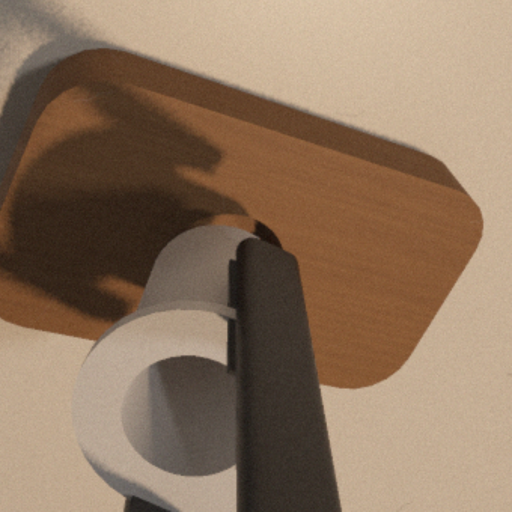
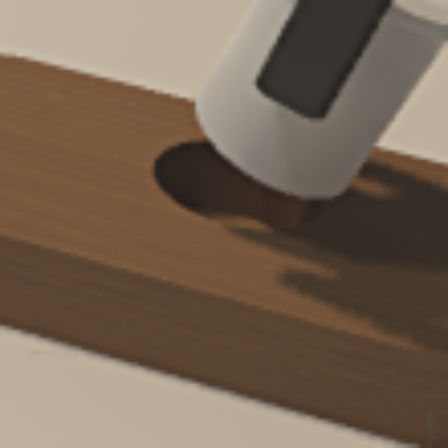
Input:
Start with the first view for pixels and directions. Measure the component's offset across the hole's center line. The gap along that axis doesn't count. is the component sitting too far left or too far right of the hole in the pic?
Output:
too far left
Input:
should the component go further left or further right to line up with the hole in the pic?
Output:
further right
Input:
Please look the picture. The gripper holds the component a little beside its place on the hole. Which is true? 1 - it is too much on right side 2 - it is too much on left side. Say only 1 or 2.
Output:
2
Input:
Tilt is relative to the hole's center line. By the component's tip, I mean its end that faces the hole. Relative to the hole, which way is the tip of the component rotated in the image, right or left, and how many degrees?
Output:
Right, 13 degrees
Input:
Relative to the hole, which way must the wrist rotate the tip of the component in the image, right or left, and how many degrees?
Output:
Left, 13 degrees
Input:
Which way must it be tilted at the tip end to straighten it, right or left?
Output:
left
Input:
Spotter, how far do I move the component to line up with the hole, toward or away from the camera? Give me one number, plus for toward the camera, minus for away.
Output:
-4.1 mm
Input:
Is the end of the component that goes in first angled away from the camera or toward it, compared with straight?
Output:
away
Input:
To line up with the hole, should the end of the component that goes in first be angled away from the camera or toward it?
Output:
toward
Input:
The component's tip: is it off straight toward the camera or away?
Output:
Away, by 13°.
